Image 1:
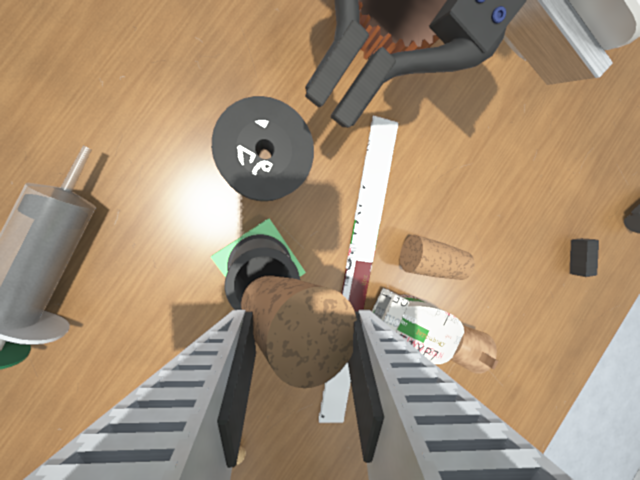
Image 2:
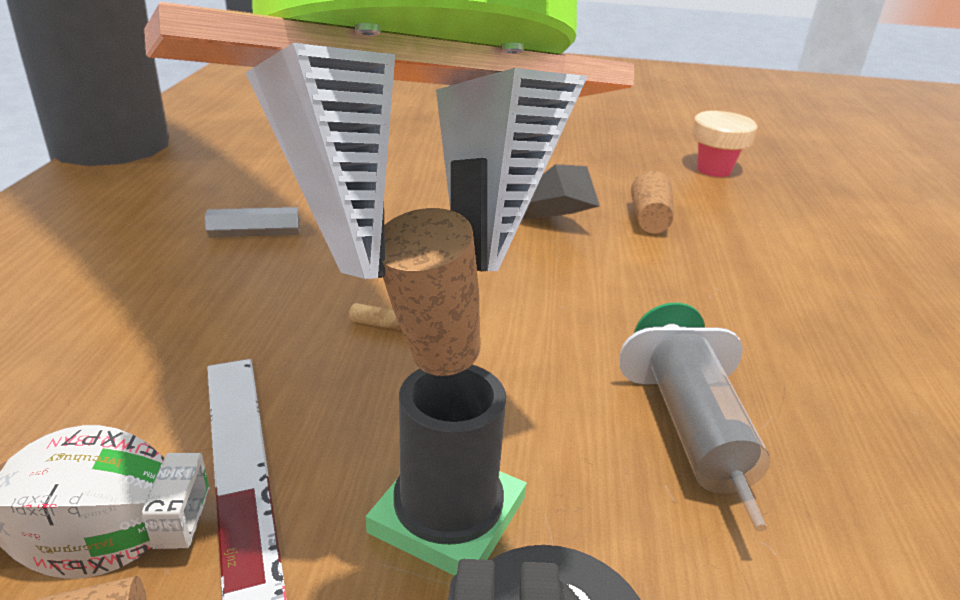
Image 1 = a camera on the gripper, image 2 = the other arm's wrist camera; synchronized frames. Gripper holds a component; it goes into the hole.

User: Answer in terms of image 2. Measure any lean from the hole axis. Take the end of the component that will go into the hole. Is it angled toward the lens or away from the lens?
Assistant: Away from the lens

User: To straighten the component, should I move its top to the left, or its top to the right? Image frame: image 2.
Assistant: Top to the right

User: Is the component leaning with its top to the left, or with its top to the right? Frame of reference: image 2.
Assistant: Top to the left

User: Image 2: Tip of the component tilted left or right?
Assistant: Right

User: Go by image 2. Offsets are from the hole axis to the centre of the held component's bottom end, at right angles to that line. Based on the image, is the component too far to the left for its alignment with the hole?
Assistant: Yes

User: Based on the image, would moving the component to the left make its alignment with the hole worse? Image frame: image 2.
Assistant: Yes

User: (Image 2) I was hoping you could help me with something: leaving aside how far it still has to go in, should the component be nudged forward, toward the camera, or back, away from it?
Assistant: forward

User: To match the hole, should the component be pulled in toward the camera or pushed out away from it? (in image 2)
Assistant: Pulled in
